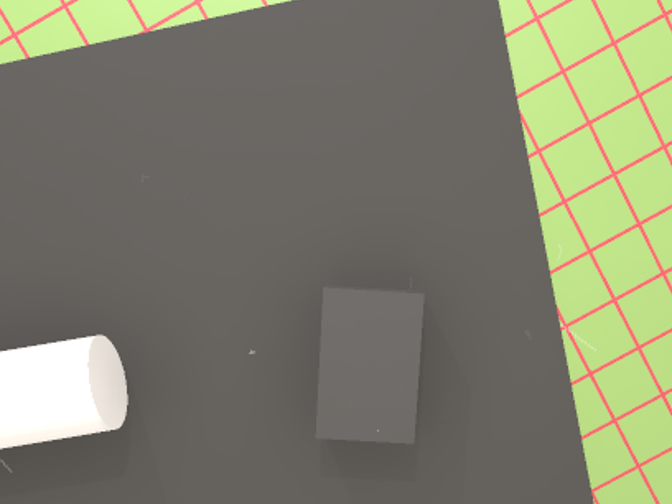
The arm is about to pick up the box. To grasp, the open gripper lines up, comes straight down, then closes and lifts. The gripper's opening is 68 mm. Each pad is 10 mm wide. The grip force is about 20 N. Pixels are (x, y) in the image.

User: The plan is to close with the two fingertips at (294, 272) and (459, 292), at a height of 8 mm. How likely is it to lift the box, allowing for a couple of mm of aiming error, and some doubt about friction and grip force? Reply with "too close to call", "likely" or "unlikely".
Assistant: too close to call
